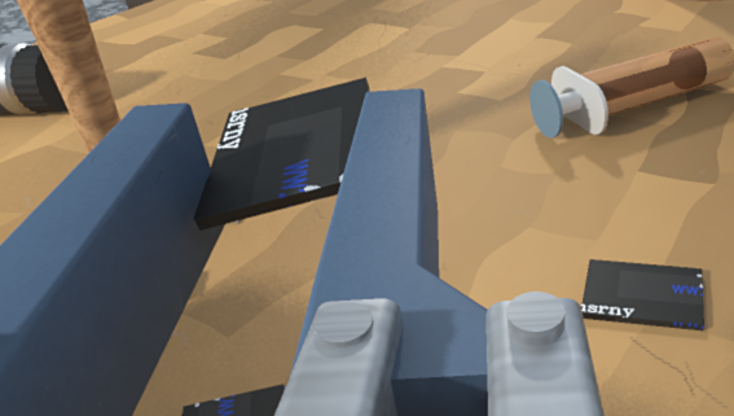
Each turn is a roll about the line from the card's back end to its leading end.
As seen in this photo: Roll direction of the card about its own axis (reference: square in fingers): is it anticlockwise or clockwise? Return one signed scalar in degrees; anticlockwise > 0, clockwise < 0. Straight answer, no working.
+9
